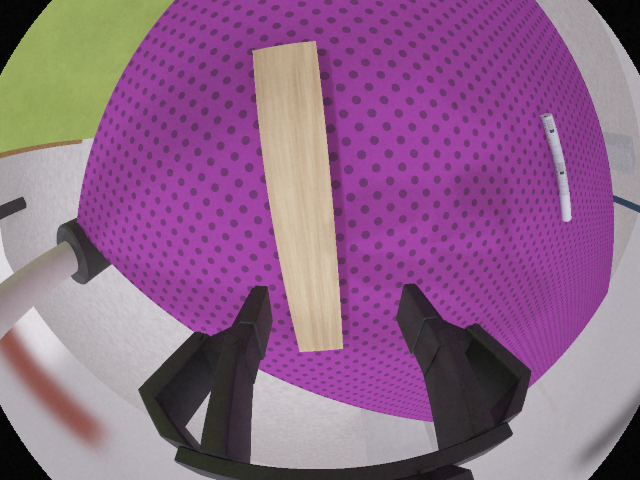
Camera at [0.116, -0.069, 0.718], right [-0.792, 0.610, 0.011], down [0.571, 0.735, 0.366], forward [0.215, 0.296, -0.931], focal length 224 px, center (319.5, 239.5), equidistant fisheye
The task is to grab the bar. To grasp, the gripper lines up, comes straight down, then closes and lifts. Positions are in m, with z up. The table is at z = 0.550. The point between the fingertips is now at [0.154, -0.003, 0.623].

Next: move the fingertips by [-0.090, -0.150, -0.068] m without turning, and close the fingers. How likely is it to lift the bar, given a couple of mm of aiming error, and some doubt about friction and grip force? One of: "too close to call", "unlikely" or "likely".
unlikely

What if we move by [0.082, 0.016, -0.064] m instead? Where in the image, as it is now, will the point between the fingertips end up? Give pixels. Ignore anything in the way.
[269, 314]

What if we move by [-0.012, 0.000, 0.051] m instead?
[374, 374]
